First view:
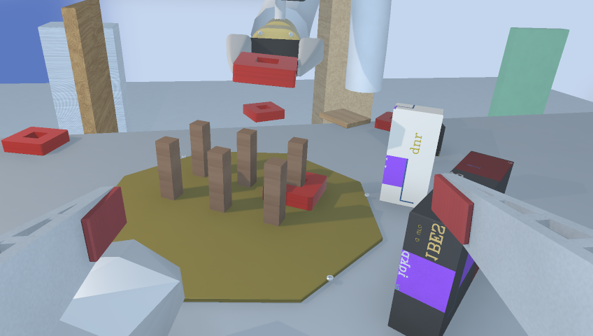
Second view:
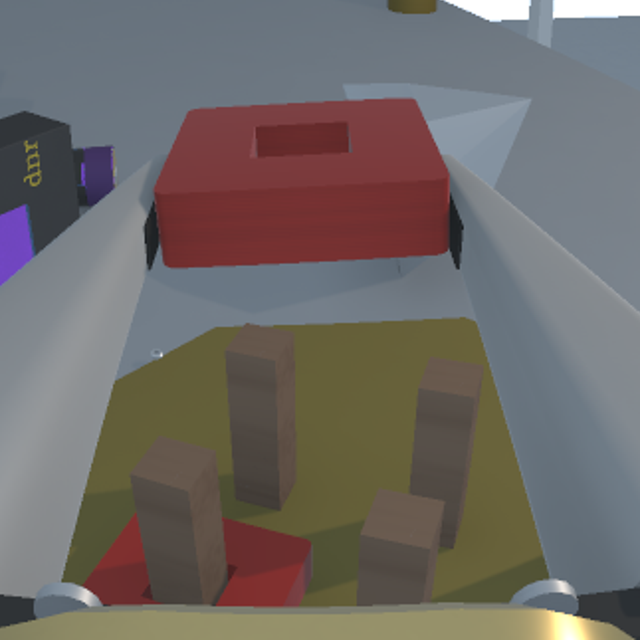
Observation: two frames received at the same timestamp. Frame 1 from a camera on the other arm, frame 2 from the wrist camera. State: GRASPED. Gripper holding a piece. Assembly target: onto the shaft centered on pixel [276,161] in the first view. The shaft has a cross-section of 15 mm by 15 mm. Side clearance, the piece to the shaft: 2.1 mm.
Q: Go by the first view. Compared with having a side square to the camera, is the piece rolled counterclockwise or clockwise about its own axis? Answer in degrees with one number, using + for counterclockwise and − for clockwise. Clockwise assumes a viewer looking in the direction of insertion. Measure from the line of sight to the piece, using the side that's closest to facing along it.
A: -4

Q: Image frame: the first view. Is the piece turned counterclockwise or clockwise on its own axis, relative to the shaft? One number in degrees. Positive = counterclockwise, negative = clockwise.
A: +19

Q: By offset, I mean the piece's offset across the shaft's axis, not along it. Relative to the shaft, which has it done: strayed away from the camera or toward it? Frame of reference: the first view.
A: away

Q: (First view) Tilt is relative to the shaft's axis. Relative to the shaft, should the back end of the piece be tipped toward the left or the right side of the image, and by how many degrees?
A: Toward the left side, 3 degrees

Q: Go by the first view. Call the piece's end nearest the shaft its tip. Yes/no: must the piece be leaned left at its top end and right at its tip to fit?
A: yes

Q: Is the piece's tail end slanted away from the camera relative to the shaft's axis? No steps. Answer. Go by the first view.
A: No

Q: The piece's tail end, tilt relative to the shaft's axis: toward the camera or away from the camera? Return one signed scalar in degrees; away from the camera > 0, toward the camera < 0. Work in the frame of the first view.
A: -2
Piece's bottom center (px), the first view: (266, 77)
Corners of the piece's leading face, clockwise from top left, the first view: (240, 67), (296, 73), (294, 88), (232, 81)
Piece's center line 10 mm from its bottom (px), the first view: (267, 65)
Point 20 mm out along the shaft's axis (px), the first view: (276, 139)
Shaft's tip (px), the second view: (260, 341)
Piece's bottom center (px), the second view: (305, 206)
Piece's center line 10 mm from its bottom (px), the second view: (302, 159)
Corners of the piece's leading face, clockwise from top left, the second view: (195, 168), (415, 156), (450, 255), (161, 269)
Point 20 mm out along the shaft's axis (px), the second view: (257, 279)
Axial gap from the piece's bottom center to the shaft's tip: 60.9 mm
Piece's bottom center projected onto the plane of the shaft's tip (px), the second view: (306, 437)
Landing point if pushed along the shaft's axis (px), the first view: (265, 142)
